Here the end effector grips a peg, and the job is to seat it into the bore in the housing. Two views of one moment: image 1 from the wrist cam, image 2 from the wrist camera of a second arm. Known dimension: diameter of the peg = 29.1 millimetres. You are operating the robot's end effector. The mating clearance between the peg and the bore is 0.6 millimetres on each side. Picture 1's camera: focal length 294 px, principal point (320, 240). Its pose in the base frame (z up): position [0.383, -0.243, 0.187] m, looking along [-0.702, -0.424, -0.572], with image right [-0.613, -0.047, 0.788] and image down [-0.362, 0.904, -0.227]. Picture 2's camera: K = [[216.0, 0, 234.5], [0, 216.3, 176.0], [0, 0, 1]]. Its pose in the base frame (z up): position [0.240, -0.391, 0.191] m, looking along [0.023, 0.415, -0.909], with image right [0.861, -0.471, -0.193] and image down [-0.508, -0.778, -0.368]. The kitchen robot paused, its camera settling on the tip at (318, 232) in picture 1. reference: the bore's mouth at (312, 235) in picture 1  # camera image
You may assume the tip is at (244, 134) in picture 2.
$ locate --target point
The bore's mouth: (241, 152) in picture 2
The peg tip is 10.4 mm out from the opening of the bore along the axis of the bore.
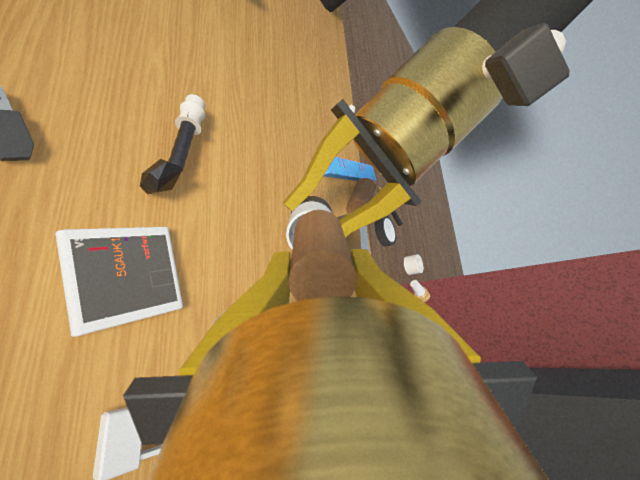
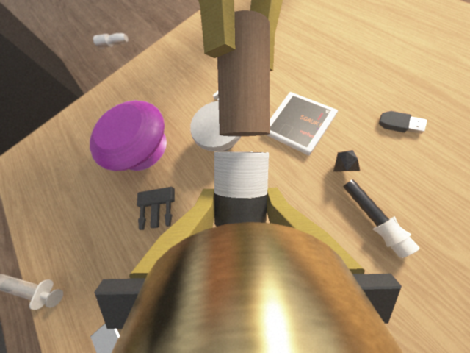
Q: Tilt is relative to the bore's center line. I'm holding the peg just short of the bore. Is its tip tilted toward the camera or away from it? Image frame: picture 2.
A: Toward the camera.

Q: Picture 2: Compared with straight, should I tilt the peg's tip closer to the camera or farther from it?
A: Farther from the camera.

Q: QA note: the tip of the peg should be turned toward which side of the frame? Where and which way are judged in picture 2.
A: Left

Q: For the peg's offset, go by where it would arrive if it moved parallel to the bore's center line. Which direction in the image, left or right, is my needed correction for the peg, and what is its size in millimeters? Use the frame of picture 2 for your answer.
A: Left, 2 mm

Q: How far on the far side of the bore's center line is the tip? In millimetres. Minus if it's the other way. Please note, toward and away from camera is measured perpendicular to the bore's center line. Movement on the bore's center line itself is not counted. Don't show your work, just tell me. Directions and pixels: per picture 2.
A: -6

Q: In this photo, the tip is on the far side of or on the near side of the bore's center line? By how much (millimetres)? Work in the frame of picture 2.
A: near side, 6 mm

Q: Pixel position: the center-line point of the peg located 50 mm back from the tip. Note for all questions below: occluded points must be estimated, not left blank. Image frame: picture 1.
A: (322, 273)

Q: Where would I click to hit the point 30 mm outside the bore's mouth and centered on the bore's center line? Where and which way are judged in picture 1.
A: (312, 253)

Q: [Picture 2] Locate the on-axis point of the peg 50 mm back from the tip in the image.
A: (243, 42)

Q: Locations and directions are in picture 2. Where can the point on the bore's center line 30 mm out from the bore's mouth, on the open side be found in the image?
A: (242, 101)

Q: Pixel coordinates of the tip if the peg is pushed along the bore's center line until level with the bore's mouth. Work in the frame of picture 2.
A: (244, 152)

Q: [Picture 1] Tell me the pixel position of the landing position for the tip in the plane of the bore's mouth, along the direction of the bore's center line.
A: (318, 227)
